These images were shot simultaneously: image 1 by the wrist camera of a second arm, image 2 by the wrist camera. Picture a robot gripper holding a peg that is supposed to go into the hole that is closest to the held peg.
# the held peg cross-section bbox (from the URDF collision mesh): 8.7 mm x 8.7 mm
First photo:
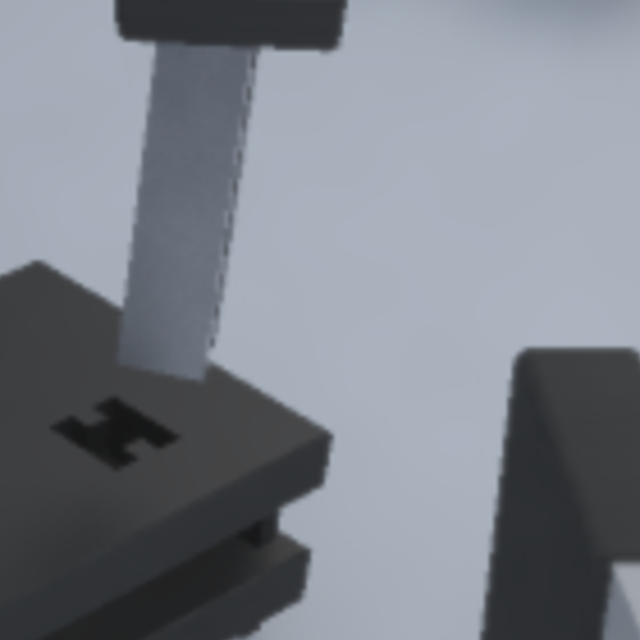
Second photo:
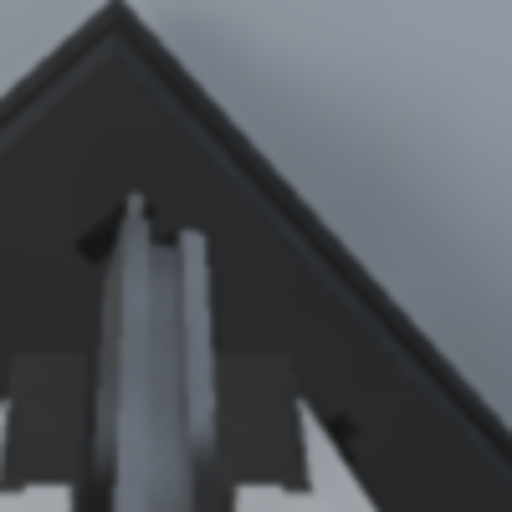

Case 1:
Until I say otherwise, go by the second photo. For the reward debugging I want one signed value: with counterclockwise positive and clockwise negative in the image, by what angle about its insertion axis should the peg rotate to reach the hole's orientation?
-32°
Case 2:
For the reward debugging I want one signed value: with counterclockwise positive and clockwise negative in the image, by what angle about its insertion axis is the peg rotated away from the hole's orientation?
32°
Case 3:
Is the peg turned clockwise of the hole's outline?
No.
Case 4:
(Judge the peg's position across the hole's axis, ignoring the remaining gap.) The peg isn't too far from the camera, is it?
No, it isn't.
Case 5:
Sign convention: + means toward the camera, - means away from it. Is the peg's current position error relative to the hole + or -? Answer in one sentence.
The error is +.
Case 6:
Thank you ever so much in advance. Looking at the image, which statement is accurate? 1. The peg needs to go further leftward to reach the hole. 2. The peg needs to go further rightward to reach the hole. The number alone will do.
1
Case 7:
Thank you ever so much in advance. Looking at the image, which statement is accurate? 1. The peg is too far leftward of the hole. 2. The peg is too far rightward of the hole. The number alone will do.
2
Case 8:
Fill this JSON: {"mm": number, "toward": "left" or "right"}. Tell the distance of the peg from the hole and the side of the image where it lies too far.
{"mm": 2.3, "toward": "right"}
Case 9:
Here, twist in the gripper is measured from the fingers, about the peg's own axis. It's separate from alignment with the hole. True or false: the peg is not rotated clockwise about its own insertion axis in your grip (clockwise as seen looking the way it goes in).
False
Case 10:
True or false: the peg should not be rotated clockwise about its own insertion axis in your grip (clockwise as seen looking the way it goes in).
True
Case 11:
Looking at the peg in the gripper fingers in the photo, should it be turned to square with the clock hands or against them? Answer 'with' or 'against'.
against
